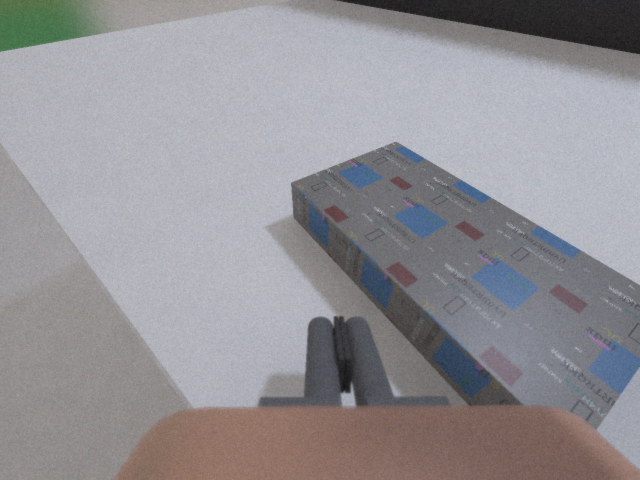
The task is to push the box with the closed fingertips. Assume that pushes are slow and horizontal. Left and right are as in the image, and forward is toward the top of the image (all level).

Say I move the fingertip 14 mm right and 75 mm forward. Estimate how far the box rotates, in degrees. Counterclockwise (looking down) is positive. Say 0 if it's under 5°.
-18

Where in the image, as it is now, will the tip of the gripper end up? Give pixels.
(355, 217)

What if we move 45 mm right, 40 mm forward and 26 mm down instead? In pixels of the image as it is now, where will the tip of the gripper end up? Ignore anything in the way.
(406, 288)

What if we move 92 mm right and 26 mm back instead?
(574, 392)

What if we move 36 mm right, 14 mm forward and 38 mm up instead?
(433, 251)
